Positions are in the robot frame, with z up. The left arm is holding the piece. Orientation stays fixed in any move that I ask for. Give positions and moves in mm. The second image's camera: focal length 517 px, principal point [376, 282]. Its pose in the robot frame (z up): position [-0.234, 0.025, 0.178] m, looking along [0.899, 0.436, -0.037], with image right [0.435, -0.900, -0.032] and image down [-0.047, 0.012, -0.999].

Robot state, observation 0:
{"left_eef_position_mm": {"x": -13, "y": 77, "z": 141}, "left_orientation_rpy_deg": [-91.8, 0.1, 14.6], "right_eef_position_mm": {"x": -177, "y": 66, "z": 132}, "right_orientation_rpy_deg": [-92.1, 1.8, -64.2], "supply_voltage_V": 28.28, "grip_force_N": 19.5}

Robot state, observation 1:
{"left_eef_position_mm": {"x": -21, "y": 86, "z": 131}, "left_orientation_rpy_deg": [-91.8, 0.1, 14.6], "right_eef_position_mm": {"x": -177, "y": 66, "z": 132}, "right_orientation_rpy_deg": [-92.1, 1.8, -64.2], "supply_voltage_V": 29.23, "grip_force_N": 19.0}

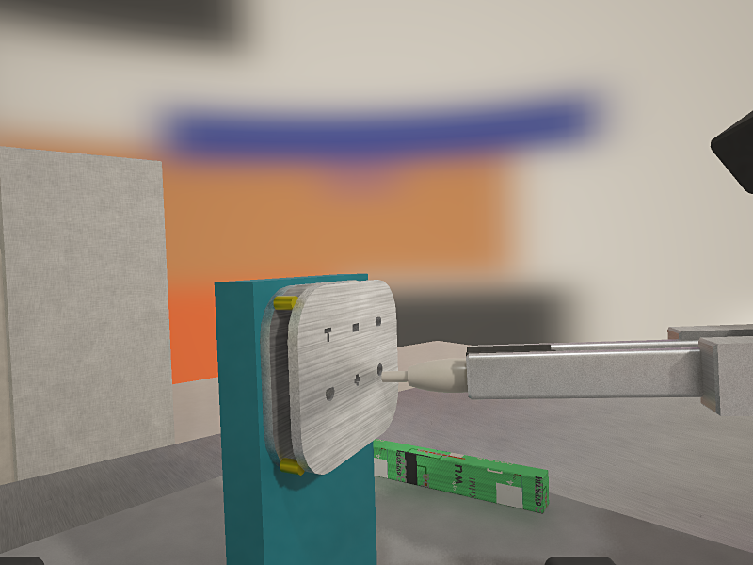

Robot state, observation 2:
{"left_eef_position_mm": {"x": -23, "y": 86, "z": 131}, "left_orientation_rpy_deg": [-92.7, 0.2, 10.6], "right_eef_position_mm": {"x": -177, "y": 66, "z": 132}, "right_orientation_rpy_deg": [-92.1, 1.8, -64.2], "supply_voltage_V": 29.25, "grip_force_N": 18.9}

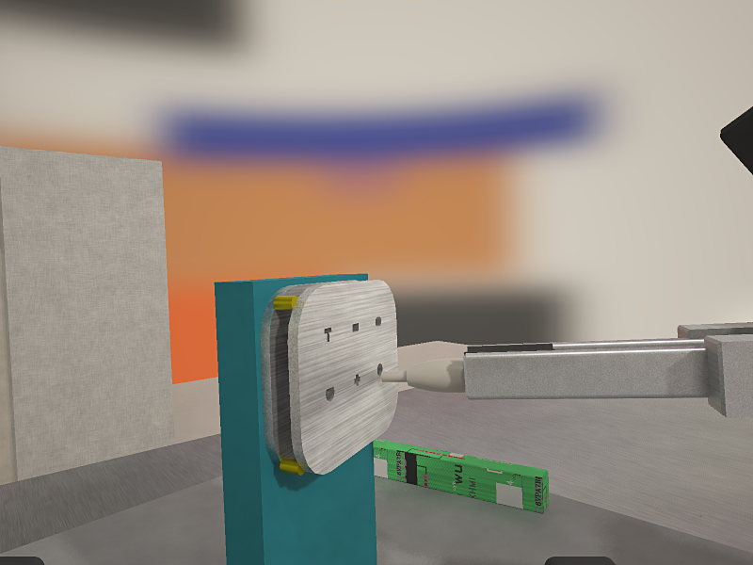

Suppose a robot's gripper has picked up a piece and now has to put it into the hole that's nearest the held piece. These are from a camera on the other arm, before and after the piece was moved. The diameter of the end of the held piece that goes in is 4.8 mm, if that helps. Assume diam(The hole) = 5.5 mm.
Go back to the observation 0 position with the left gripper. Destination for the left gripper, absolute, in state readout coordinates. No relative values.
{"x": -13, "y": 77, "z": 141}

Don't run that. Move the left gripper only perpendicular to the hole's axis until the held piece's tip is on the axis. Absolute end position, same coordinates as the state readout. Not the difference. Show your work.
Now at {"x": -23, "y": 86, "z": 131}
Move by {"x": 2, "y": 0, "z": 3}
x: -23 + 2 = -21
y: 86 + 0 = 86
z: 131 + 3 = 134
Answer: {"x": -21, "y": 86, "z": 134}

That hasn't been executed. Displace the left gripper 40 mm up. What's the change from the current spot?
{"x": 0, "y": 0, "z": 40}
